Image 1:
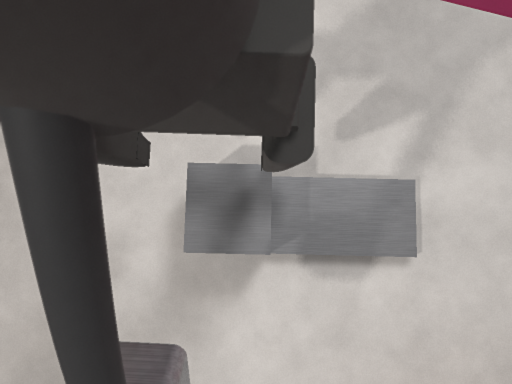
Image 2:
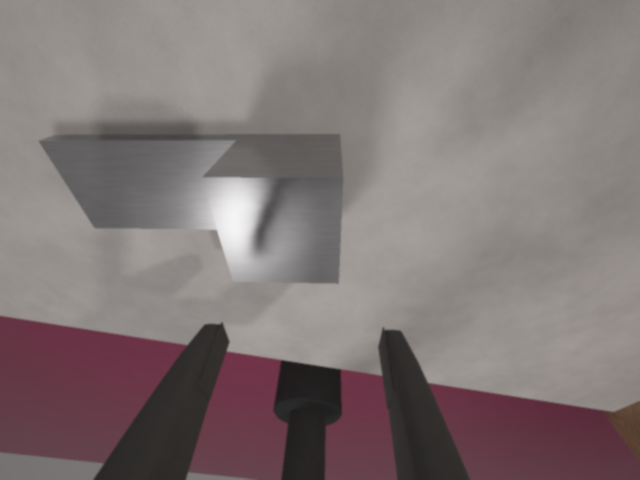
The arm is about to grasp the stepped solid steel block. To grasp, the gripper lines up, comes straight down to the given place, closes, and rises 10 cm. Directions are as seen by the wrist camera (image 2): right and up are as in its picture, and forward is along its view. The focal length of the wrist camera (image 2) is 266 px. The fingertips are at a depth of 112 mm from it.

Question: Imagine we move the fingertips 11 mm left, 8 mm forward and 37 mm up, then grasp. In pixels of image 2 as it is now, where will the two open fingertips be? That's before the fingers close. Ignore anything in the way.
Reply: (207, 245) and (351, 248)

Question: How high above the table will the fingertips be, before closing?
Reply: 63 mm

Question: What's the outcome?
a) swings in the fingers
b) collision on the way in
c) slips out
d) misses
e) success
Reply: d

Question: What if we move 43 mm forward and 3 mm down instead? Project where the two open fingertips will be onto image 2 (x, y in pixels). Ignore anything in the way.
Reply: (252, 312) and (363, 315)

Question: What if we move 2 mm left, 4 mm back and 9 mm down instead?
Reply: (218, 357) and (378, 363)
